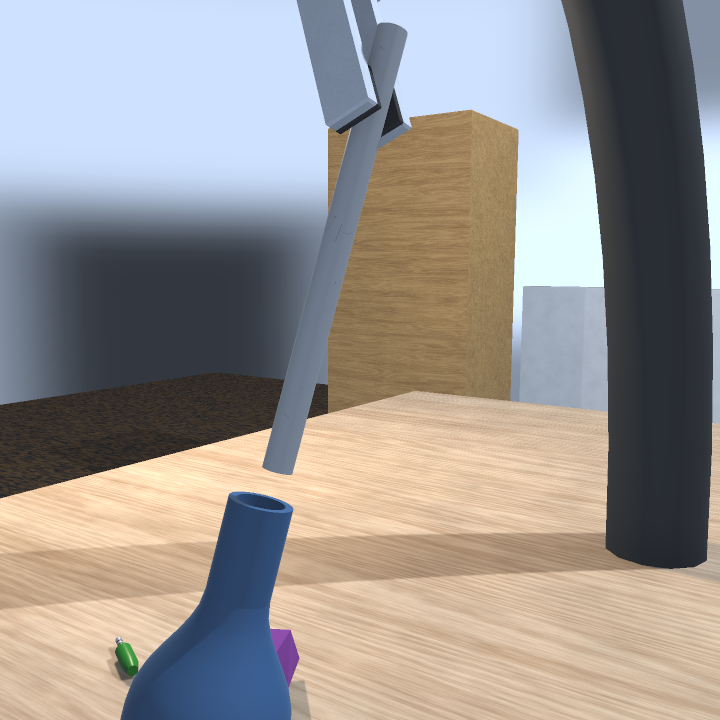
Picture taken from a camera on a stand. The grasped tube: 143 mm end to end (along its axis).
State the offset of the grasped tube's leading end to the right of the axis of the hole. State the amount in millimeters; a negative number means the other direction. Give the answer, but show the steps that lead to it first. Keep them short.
Tip at (277, 470), hole at (261, 501)
Gap along the axis ≈ 11.7 mm
Pushed straight in, it lands at (268, 505)
Its miss has a component of 8.0 px to the right
Scale that way ≈ 3.15 px/mm
Offset = 8.0 / 3.15 = 2.5 mm
Final answer: +2.5
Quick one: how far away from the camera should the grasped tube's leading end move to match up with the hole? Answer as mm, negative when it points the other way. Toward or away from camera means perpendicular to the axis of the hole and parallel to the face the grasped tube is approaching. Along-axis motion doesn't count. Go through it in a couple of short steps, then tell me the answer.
Tip at (277, 470), hole at (261, 501)
Gap along the axis ≈ 11.7 mm
Pushed straight in, it lands at (268, 505)
Its miss has a component of 2.2 px nearer to the camera
Scale that way ≈ 0.75 px/mm
Offset = 2.2 / 0.75 = 2.9 mm
Final answer: +2.9
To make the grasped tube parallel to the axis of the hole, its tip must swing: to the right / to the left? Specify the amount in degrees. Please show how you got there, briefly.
Tip at (277, 470)
50 mm back along its center line: (317, 317)
If it were straight, that would be at (315, 316)
The difference has a component of 2.0 px to the right
At about 3.18 px/mm, that's 2.0 / 3.18 = 0.6 mm
Its rear end leans asin(0.6 / 50) = 1° that way, so its tip points to the left
Final answer: Right, 1°
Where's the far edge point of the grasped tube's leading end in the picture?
(277, 467)
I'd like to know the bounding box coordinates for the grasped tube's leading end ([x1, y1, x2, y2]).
[262, 465, 292, 474]
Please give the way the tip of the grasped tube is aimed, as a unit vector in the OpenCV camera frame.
[-0.25, 0.97, 0.02]
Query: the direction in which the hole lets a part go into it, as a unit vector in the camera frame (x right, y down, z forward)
[-0.24, 0.97, 0.02]
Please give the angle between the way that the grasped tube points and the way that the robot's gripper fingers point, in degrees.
33°
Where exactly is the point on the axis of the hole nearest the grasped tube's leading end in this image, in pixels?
(269, 466)
